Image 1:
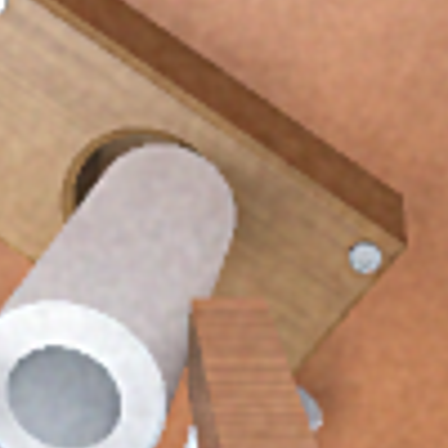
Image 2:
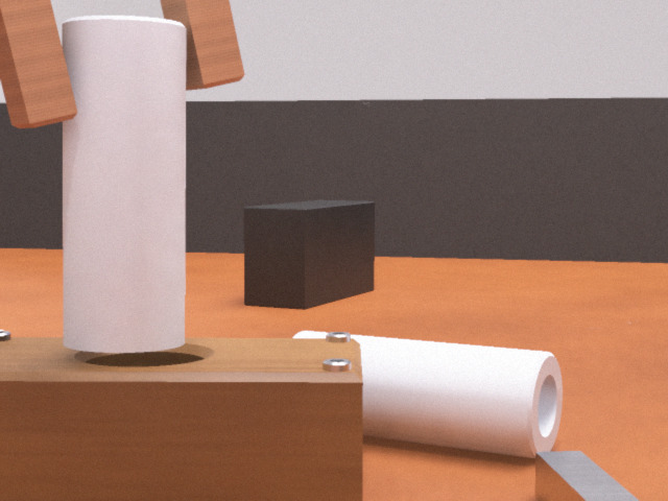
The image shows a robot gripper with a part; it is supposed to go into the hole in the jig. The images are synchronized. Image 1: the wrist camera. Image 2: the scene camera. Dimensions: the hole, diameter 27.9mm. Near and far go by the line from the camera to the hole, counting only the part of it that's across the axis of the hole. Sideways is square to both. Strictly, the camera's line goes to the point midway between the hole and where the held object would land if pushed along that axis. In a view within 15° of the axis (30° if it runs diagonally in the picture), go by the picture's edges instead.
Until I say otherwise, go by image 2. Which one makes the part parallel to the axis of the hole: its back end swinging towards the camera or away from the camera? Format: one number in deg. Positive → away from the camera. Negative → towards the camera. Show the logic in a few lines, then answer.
If it were straight, the part would be seen about 80° from end-on
It's seen about 81° from end-on
Its back end leans 81 - 80 = 1° away from the camera, so its leading end points towards the camera
Final answer: -1

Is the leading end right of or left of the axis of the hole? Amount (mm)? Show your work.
Leading end at (124, 343), hole at (145, 353)
Gap along the axis ≈ 2.9 mm
Pushed straight in, it lands at (124, 355)
Its miss has a component of 20.5 px left
Scale that way ≈ 4.44 px/mm
Offset = 20.5 / 4.44 = 4.6 mm
Final answer: left, 4.6 mm

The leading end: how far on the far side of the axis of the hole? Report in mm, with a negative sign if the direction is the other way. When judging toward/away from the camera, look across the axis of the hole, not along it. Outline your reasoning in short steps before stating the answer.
Image 2: leading end at (124, 343), hole at (145, 353)
Image 1: leading end at (163, 214), hole at (140, 207)
Let g be the gap along the axis, d the offset away from image 2's camera, and s the offset to the right in image 2
s ≈ -4.6 mm
In image 2 it looks 2.5 mm out along the axis: 0.98 g + 0.18 d = 2.5
In image 1 it looks -1.1 mm out along the axis: 0.37 g + 0.92 d + 0.08 s = -1.1
Solving: g = 2.9 mm, d = -2.0 mm
Final answer: -2.0
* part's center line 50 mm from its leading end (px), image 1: (102, 327)
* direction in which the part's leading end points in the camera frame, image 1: [0.24, -0.41, 0.88]
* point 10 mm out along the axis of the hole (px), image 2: (144, 310)
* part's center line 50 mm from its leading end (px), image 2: (124, 121)
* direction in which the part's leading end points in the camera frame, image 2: [-0.01, 1.00, 0.07]
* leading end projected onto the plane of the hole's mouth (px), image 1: (166, 209)
